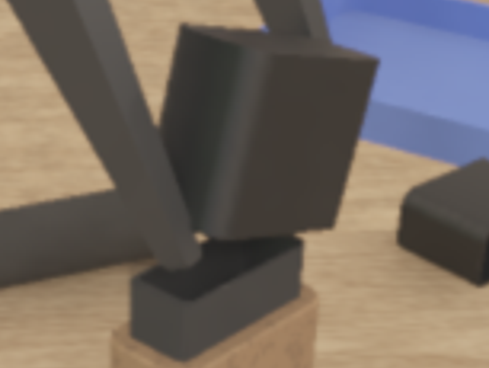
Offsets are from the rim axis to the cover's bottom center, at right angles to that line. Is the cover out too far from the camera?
Yes

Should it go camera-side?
Yes.

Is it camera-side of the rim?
No.

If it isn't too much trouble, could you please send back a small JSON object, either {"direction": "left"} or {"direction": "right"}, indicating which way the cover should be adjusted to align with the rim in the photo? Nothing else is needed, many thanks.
{"direction": "left"}

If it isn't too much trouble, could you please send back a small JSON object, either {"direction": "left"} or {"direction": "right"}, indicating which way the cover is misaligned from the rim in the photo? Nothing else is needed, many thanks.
{"direction": "right"}

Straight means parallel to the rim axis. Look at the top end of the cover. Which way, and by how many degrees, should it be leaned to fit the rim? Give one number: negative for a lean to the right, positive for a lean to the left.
+11°

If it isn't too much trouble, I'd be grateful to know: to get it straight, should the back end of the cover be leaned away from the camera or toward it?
Toward

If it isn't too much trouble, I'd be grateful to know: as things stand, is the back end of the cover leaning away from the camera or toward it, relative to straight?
Away
